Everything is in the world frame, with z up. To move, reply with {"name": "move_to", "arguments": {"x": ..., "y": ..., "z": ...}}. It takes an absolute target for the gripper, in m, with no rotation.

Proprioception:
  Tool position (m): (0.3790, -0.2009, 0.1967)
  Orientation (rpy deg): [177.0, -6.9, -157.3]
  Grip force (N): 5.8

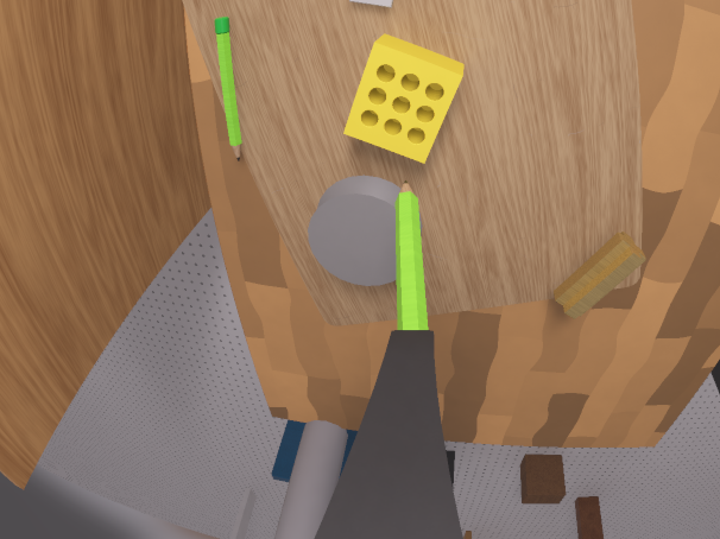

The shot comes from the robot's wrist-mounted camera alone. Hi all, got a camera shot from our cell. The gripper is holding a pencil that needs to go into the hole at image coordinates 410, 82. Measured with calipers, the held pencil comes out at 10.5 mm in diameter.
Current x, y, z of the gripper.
(0.3790, -0.2009, 0.1967)

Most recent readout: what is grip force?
5.8 N
